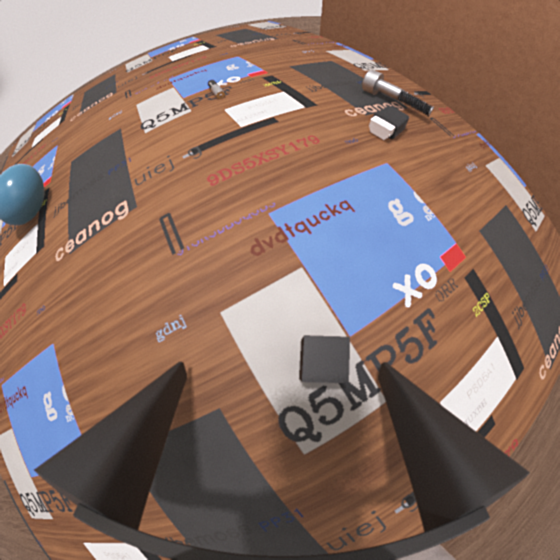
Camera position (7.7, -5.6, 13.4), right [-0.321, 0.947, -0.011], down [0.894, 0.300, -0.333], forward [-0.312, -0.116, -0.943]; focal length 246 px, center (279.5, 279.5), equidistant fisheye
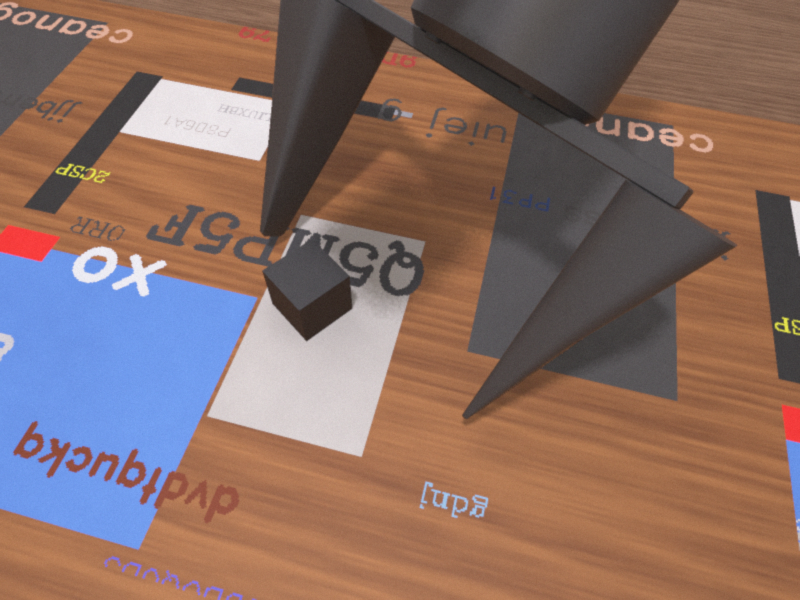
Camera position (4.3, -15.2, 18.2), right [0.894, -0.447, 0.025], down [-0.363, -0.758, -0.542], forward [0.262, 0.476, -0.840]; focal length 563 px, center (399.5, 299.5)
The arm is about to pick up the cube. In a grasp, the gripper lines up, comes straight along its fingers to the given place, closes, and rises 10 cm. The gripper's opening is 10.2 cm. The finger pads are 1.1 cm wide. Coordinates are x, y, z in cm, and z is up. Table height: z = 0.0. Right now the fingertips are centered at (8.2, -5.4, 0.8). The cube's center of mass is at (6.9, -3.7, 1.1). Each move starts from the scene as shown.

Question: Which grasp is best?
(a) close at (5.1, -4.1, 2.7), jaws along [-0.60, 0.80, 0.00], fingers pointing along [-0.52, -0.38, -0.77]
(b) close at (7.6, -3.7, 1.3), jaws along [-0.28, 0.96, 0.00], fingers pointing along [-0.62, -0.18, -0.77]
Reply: (b)

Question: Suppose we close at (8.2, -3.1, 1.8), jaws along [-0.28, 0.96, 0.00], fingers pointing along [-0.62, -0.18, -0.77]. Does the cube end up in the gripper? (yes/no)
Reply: no

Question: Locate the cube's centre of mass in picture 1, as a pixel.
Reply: (322, 359)

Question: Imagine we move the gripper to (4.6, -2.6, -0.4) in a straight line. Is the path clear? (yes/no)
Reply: no

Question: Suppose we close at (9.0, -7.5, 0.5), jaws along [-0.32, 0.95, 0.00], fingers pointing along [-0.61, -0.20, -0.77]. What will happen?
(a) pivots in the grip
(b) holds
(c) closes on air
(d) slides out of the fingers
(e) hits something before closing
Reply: e

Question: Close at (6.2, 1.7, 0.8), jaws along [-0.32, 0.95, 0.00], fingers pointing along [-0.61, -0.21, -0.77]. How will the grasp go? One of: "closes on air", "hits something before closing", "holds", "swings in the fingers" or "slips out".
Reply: hits something before closing

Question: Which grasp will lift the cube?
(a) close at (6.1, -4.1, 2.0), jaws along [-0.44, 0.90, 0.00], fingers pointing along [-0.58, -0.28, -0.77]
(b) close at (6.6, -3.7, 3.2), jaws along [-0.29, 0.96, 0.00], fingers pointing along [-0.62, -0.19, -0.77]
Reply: (a)

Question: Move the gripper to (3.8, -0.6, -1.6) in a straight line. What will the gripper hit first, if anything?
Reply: The table
